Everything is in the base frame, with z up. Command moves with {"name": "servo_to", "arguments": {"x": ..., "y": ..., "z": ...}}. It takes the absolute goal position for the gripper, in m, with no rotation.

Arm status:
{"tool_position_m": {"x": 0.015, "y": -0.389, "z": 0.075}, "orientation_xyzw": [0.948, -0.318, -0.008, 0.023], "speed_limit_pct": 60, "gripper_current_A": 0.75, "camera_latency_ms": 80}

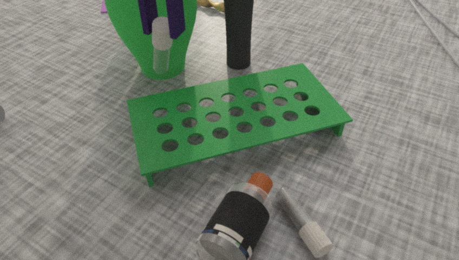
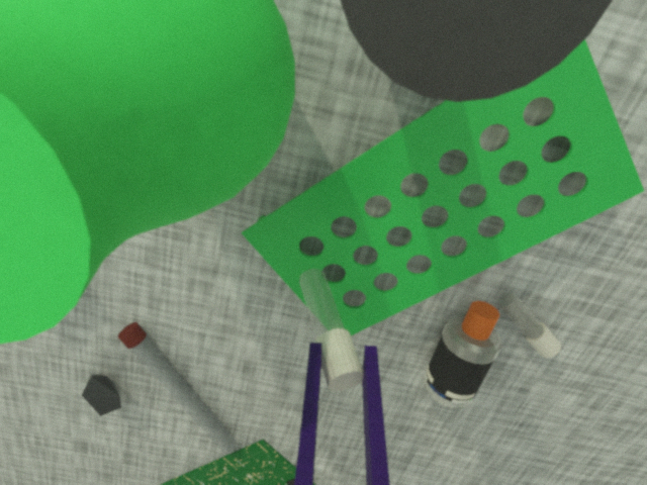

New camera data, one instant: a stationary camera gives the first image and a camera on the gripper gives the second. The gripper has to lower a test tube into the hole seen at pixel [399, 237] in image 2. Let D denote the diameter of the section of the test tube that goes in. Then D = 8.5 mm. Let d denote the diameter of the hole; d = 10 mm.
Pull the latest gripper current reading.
0.75 A
